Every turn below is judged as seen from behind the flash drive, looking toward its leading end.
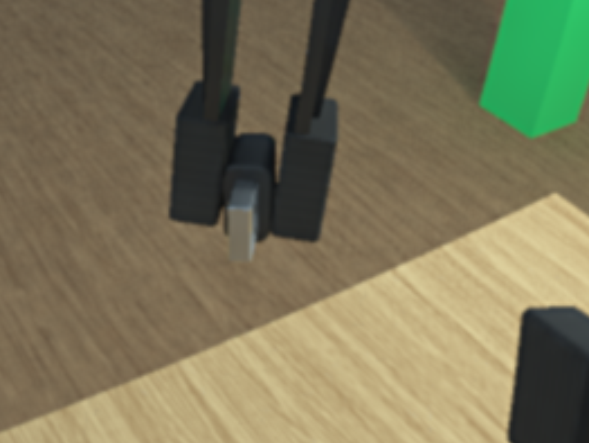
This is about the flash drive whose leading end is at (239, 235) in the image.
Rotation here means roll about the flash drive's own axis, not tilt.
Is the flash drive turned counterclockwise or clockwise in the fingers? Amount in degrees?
6.3° clockwise
